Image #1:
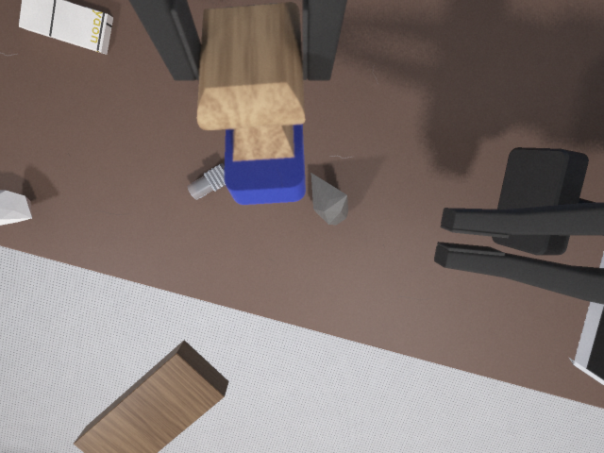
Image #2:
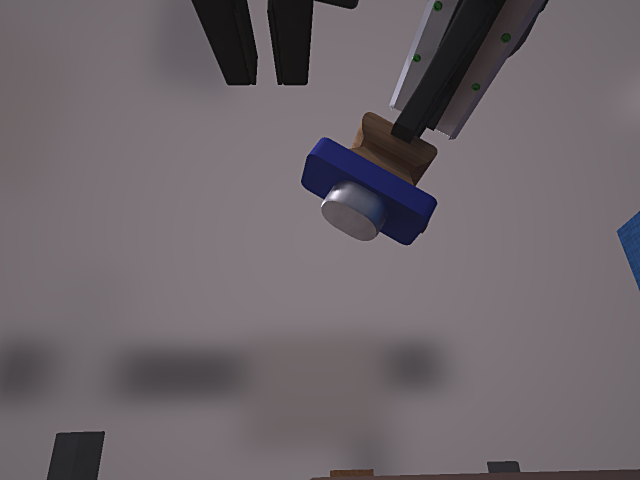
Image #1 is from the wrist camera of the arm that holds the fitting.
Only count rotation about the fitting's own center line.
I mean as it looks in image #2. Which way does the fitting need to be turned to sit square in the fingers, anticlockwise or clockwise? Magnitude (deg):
2° anticlockwise
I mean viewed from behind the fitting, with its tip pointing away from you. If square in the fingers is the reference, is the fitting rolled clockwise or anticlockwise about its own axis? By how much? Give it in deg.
2° anticlockwise
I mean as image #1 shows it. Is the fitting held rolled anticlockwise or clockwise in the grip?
Anticlockwise
